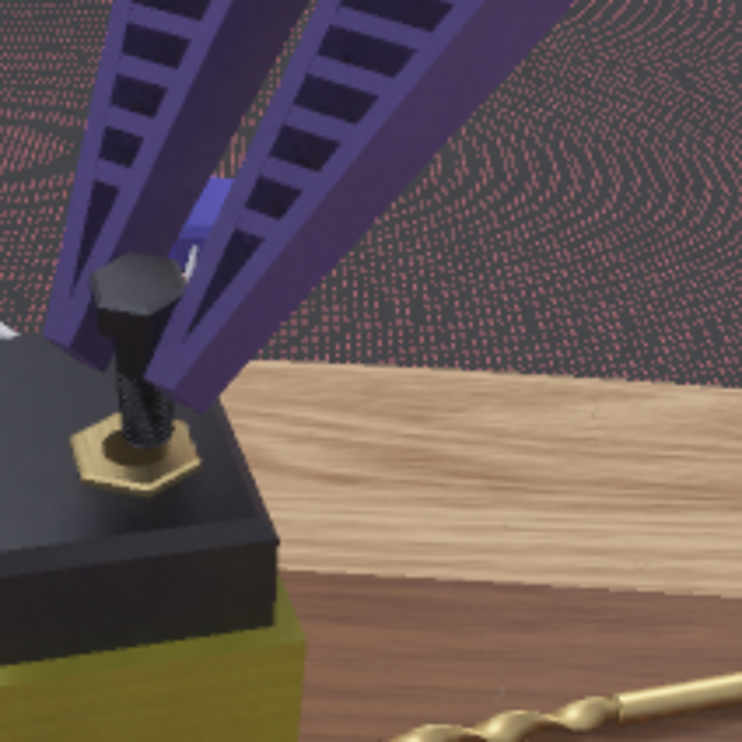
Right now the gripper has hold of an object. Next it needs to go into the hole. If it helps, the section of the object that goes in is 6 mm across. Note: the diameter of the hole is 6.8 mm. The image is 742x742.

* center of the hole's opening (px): (134, 446)
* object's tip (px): (148, 431)
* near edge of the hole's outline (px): (134, 464)
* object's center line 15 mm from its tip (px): (140, 328)
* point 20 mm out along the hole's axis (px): (132, 289)
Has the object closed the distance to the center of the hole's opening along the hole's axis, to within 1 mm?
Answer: yes
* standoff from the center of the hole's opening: 1 mm
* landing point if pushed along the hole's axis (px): (148, 436)
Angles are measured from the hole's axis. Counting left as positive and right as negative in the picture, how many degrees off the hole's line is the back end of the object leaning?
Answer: 2.7°
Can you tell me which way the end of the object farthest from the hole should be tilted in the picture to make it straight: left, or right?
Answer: Right
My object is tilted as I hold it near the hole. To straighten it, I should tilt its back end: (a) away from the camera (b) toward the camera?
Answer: a
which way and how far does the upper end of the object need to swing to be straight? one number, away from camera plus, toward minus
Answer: +8.4°
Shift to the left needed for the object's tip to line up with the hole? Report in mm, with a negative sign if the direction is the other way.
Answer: 2
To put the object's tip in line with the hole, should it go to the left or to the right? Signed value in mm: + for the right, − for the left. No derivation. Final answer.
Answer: -2
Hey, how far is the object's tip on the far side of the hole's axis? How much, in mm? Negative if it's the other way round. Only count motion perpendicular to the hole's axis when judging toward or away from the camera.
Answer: 2
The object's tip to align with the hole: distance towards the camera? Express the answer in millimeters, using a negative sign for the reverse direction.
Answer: 2
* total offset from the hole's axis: 2 mm
